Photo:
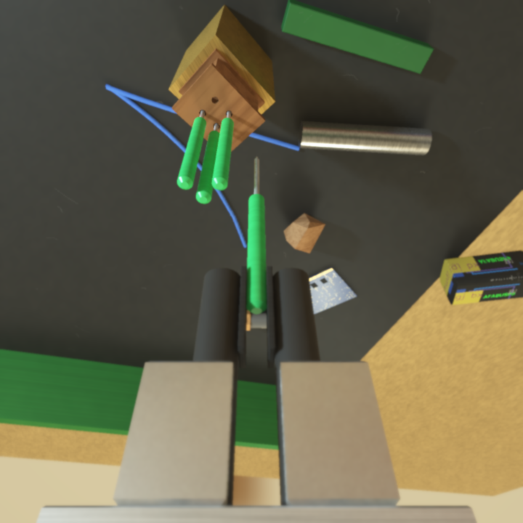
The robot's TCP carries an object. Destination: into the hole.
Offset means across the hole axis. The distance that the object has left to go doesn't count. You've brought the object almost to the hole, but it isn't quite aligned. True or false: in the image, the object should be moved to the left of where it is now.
True
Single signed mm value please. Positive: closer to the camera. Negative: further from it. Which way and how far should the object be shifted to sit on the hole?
9.9
